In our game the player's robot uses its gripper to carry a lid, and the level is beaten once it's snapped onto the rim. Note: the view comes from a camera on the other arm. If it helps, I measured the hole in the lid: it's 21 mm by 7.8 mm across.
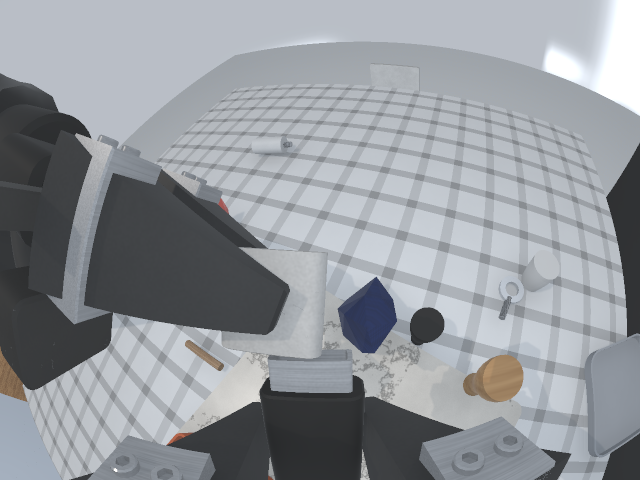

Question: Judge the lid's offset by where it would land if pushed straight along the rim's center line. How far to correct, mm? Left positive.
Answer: -9 mm
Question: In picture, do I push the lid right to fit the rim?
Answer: Yes
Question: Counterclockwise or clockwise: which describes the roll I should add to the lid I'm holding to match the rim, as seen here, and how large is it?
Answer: Clockwise, 2°.
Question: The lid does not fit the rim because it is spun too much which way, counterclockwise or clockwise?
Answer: counterclockwise
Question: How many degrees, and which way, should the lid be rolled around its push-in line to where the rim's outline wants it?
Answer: 2° clockwise.
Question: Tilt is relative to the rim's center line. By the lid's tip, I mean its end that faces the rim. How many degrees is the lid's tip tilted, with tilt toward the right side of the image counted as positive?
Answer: -5°
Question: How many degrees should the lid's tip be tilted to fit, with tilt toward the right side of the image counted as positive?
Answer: 5°
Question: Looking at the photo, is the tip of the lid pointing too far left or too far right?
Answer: It's pointing too far left.
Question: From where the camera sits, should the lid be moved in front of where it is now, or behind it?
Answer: in front
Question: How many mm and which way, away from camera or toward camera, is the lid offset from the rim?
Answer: 2 mm away from the camera.
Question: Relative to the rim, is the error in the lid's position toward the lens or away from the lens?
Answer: Away from the lens
